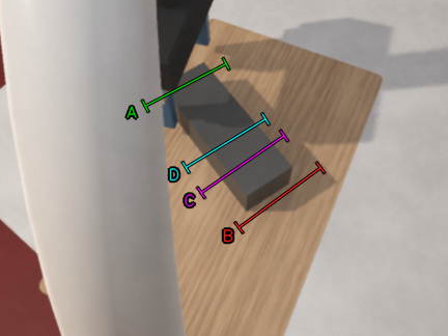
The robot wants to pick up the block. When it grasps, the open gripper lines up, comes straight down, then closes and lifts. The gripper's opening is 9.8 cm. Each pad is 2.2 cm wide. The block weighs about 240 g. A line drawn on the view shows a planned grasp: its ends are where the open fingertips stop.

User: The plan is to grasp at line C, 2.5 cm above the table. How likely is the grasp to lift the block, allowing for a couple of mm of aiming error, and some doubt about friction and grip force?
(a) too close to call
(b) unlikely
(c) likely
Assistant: c
